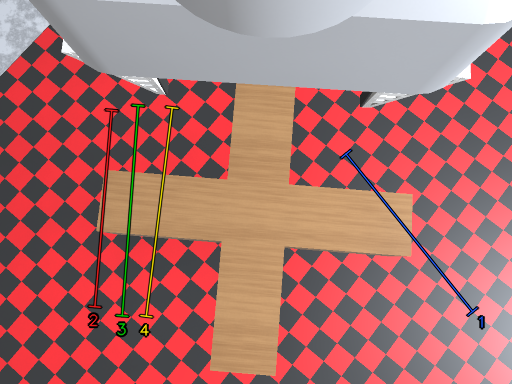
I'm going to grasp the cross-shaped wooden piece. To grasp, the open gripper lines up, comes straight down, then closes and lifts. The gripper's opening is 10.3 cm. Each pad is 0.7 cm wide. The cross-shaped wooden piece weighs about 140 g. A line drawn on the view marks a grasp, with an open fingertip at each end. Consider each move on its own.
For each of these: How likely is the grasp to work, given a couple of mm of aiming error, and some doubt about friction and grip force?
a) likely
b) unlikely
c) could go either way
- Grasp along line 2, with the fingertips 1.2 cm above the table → b
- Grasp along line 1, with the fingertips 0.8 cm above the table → b
